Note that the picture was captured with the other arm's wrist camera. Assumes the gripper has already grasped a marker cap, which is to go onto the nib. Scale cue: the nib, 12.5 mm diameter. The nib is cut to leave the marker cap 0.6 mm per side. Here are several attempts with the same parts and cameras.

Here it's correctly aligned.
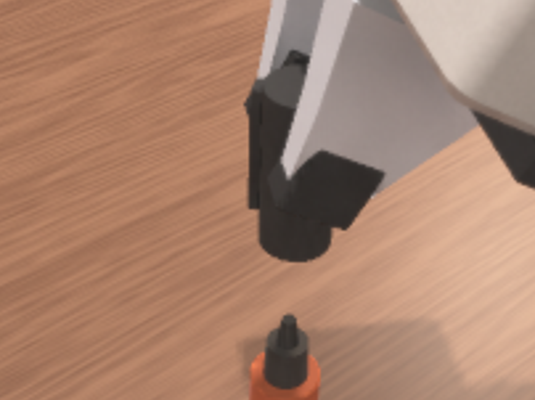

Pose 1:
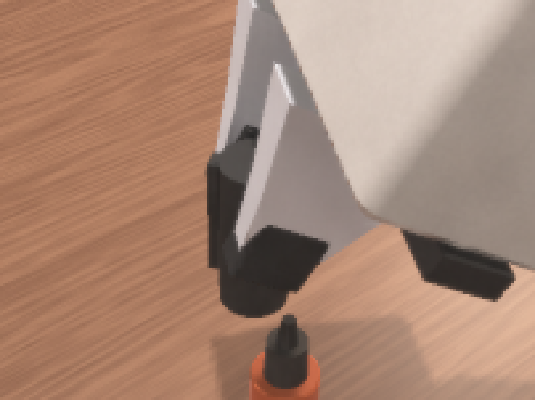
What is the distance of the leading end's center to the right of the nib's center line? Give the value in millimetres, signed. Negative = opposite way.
-9
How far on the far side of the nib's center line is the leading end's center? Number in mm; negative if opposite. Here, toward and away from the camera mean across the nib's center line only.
1
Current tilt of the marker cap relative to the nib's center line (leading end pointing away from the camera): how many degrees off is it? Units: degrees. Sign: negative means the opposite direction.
0.0
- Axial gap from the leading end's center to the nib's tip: 8 mm

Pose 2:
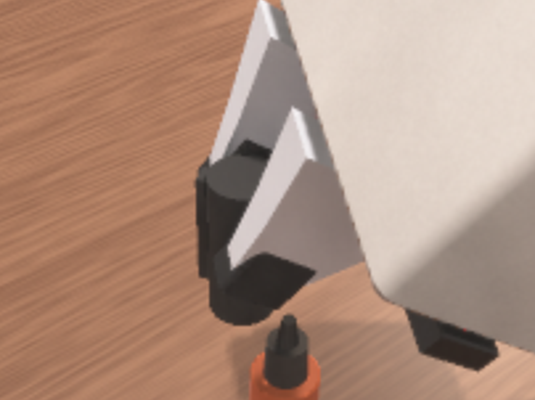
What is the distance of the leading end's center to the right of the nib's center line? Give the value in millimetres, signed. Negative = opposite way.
-12
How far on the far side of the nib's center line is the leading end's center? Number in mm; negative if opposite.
5
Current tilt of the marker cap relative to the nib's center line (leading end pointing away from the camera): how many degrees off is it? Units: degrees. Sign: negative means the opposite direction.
0.0
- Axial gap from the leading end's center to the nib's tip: 0 mm

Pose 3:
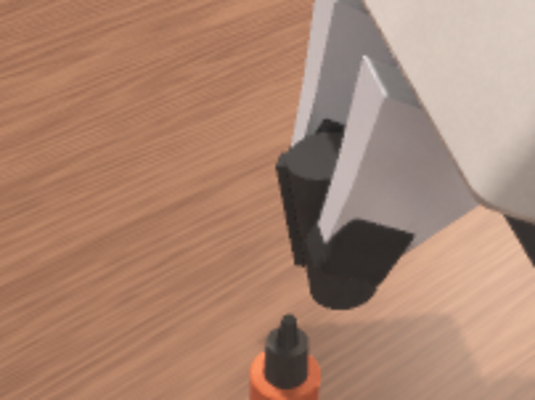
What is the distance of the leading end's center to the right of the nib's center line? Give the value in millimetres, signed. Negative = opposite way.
13
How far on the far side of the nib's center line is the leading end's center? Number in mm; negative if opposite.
4
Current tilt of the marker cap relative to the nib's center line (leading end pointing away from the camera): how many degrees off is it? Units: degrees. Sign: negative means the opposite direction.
1.4
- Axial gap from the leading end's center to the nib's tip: 9 mm

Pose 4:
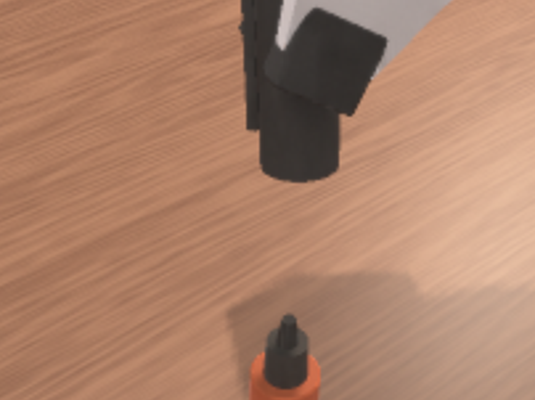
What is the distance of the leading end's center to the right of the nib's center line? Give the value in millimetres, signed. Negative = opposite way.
0
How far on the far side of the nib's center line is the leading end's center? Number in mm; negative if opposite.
0
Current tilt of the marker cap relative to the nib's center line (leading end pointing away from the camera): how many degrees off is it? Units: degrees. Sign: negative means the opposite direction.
-11.8
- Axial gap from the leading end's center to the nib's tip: 48 mm

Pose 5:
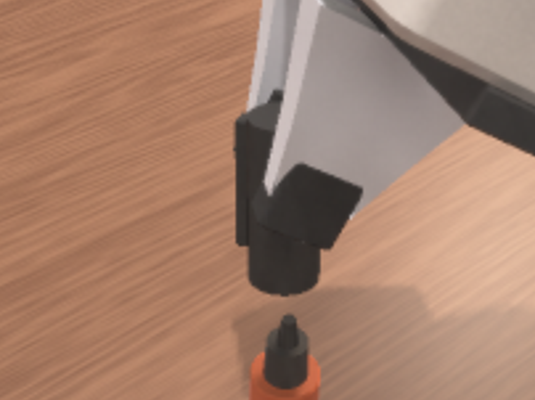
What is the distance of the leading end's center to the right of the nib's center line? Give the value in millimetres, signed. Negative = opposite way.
-2
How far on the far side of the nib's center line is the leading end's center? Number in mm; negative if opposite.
-4
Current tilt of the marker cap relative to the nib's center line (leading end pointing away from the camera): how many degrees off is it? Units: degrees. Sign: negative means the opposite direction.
-11.0
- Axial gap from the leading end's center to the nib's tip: 18 mm

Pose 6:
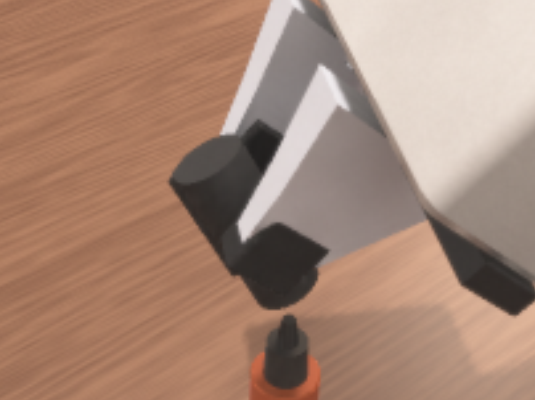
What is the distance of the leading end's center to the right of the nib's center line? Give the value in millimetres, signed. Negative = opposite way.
-1
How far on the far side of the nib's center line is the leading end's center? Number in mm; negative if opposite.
1
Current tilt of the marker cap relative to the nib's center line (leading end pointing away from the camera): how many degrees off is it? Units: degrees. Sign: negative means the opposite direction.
-3.7
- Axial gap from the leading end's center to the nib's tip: 11 mm
